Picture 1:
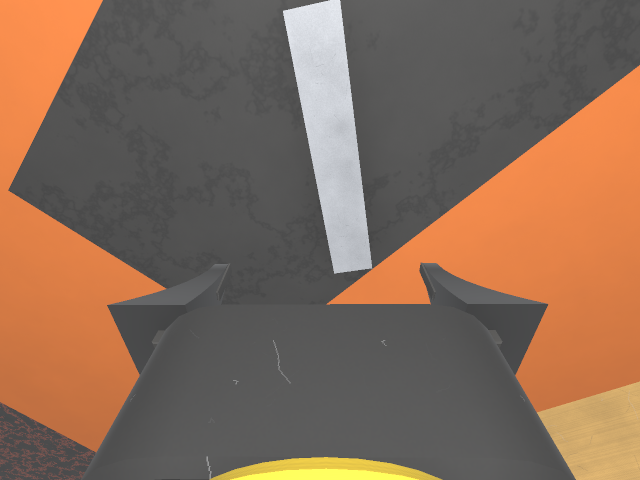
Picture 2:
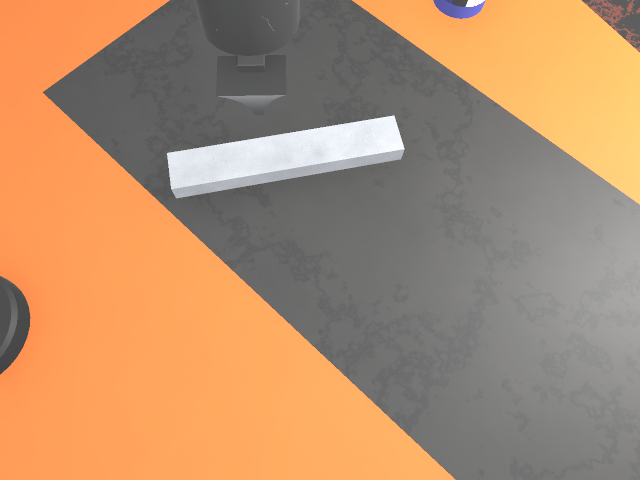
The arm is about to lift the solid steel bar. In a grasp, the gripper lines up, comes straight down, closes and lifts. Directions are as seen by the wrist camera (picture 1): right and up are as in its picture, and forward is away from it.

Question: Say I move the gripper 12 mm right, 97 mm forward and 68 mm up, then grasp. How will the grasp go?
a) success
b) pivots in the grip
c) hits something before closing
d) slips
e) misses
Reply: a

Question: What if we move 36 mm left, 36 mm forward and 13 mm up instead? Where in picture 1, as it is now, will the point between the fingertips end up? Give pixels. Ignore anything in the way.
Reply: (263, 239)

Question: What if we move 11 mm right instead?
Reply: (347, 267)
